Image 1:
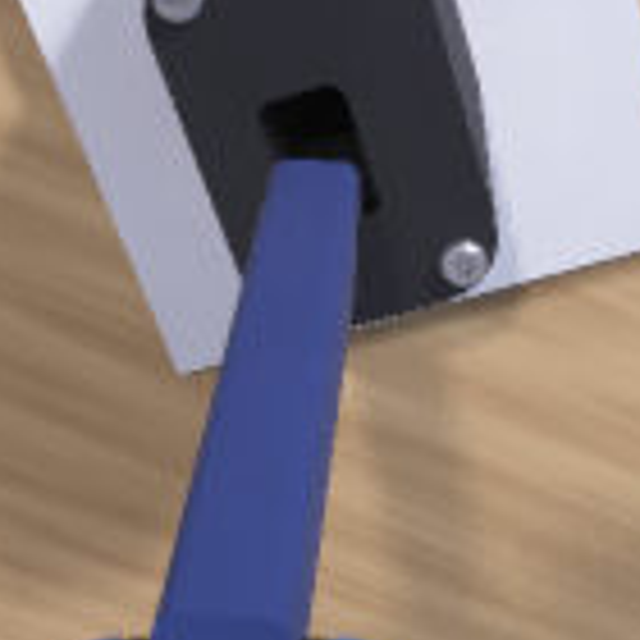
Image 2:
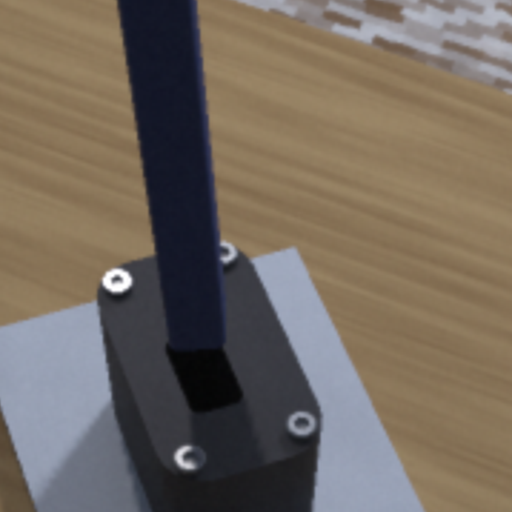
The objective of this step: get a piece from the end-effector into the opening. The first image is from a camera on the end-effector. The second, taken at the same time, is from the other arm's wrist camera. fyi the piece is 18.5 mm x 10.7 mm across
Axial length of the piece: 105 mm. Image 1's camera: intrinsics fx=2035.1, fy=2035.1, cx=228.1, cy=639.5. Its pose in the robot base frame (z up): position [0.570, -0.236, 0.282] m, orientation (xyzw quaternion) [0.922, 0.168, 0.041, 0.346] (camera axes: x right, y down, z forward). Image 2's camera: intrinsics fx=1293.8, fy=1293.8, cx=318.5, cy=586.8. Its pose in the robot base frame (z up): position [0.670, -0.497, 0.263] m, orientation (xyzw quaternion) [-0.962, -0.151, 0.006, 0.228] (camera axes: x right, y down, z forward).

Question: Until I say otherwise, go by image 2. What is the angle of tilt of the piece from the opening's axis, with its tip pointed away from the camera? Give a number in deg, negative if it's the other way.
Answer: -9
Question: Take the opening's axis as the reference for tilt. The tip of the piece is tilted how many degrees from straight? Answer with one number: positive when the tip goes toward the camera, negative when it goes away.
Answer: +9°
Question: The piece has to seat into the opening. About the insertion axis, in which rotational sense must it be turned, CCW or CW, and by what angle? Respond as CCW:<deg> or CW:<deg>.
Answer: CCW:19
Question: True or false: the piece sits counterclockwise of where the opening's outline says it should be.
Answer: False.
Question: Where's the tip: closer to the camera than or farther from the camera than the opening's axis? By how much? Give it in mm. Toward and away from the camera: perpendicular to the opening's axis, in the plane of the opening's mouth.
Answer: 0.3 mm closer
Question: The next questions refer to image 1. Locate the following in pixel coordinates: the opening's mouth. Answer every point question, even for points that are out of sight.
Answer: (319, 160)
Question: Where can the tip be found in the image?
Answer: (312, 235)
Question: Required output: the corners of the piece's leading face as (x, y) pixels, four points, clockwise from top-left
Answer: (270, 158), (360, 162), (353, 309), (267, 304)
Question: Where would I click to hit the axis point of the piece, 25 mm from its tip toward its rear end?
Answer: (297, 316)
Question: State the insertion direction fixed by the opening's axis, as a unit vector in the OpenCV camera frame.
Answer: [0.04, -0.65, 0.76]
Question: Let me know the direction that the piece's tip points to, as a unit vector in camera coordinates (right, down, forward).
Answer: [0.10, -0.52, 0.85]
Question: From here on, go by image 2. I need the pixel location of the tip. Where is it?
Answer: (197, 314)
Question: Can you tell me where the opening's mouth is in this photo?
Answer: (203, 371)
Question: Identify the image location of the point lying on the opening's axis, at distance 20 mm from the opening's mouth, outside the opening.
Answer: (201, 309)
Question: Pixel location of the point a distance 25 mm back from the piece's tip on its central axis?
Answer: (184, 208)
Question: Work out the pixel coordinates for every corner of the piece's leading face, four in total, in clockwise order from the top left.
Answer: (170, 283), (225, 280), (225, 348), (168, 350)
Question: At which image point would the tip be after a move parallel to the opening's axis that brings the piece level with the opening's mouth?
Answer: (200, 372)
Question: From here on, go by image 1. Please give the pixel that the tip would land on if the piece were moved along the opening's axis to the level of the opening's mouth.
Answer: (314, 162)
